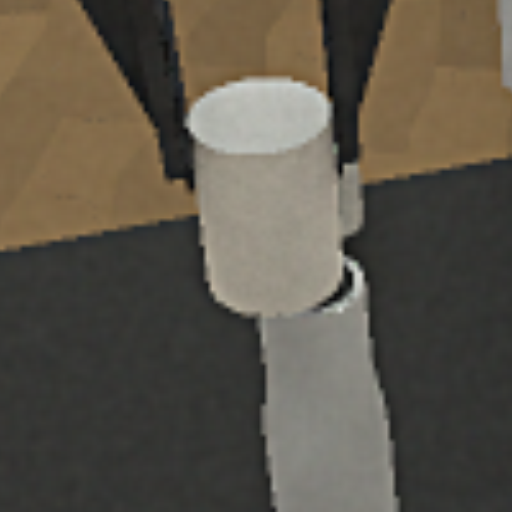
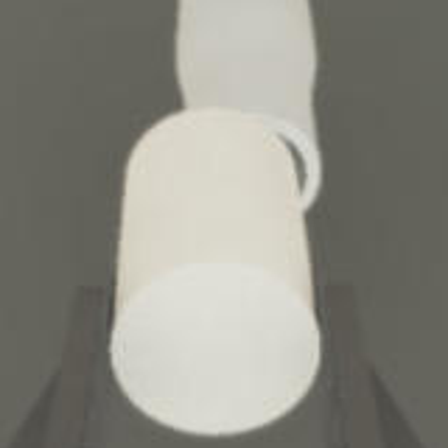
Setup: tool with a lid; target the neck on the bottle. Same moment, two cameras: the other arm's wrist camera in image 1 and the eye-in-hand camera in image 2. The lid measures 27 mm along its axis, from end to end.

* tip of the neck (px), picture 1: (309, 282)
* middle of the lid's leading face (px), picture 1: (276, 276)
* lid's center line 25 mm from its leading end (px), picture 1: (260, 130)
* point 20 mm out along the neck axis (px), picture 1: (295, 169)
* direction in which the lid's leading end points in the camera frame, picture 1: [0.02, 0.80, 0.60]
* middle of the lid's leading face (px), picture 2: (211, 181)
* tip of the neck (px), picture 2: (251, 175)
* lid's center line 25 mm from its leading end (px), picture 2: (215, 332)
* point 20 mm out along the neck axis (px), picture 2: (256, 290)
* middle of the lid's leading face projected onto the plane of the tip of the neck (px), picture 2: (211, 173)
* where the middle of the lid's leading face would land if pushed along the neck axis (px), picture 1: (277, 284)
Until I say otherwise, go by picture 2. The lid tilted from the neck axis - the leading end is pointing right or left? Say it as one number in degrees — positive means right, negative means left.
-1
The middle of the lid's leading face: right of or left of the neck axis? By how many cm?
left, 0.46 cm
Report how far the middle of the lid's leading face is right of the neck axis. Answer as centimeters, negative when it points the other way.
-0.46
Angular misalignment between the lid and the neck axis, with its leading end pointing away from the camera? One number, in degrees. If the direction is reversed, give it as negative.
0
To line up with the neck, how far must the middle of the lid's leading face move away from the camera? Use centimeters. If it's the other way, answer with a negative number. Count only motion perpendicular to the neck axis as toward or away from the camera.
0.03
